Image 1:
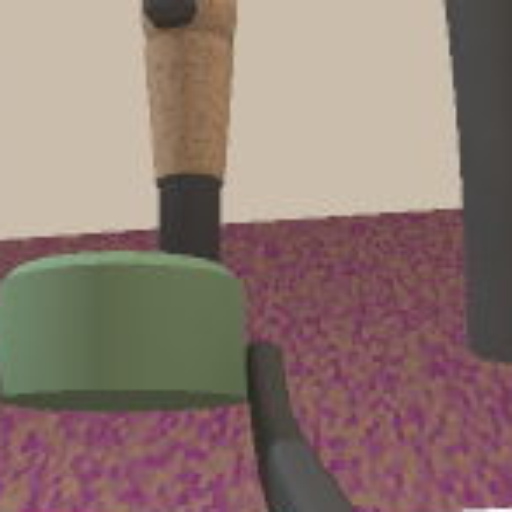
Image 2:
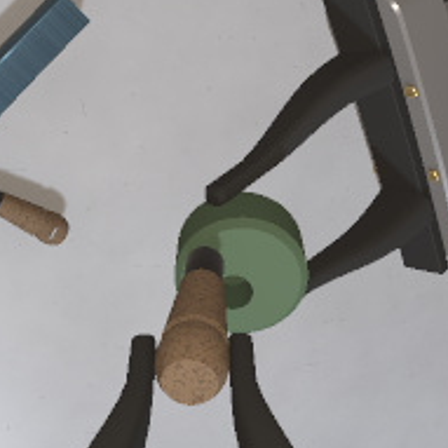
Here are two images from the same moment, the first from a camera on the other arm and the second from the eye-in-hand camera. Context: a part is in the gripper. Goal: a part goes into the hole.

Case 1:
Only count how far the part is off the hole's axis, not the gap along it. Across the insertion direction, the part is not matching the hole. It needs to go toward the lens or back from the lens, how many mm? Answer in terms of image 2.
Back from the lens, 11.9 mm.
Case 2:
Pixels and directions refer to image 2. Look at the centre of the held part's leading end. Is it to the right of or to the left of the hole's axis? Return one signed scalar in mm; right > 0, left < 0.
-8.1
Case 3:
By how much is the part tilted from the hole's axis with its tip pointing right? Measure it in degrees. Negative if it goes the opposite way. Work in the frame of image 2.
2
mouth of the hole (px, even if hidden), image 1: (105, 280)
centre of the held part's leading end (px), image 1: (190, 264)
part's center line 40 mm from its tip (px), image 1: (189, 47)
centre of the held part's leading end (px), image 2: (205, 262)
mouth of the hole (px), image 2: (233, 292)
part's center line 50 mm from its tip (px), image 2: (191, 369)
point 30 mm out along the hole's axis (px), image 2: (234, 352)
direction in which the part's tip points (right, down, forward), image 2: [0.07, -0.50, 0.86]
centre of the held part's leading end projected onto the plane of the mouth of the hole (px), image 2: (205, 256)
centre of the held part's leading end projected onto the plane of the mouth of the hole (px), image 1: (190, 283)
